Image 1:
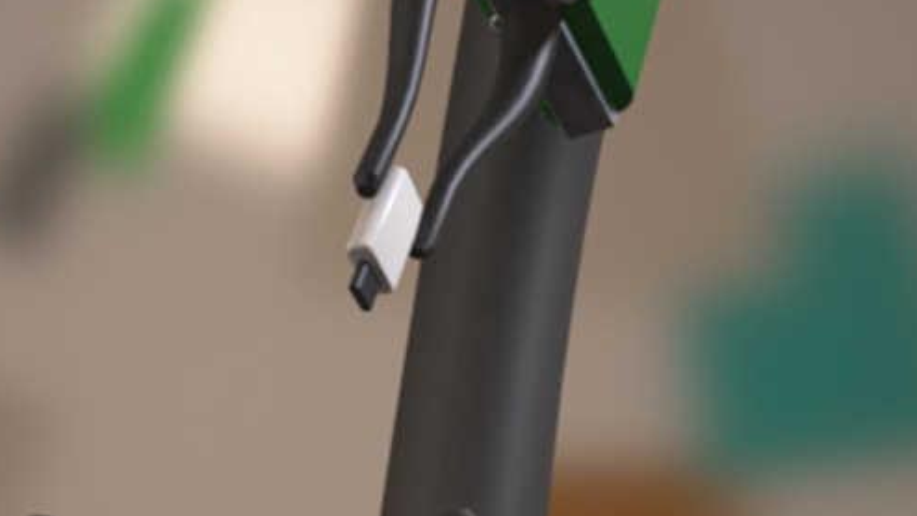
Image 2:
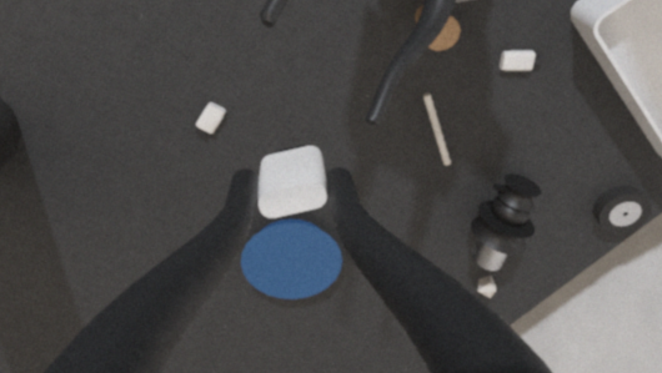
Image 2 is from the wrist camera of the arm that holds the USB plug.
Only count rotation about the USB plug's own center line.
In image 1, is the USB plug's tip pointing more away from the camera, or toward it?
toward
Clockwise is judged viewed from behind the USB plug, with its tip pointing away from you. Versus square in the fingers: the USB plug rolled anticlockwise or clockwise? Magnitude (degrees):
anticlockwise, 13°
